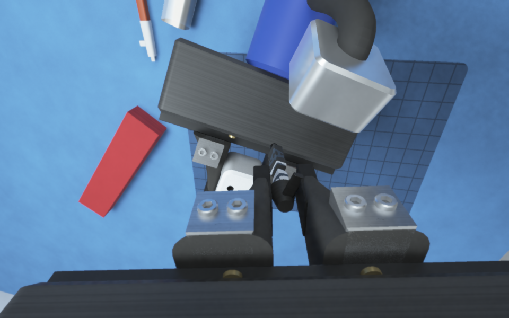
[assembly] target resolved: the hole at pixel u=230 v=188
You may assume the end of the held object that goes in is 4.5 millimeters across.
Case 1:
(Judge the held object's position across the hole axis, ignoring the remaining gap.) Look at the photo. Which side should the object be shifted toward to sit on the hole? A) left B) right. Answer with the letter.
A
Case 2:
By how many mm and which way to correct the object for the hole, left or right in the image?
28.1 mm left
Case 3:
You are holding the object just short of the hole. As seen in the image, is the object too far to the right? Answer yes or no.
Yes
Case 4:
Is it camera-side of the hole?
Yes.
